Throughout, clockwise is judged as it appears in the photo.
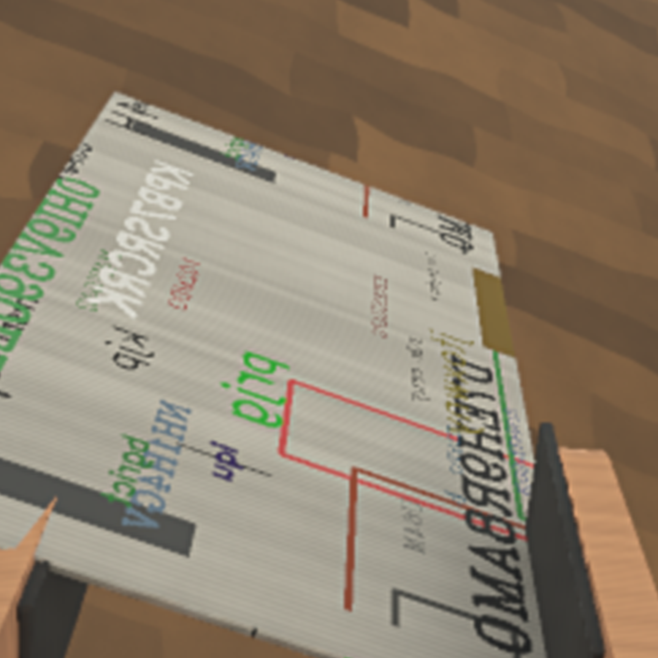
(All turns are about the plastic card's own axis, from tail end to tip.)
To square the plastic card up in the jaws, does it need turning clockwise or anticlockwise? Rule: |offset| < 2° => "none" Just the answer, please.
Anticlockwise
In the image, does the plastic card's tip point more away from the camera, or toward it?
Away
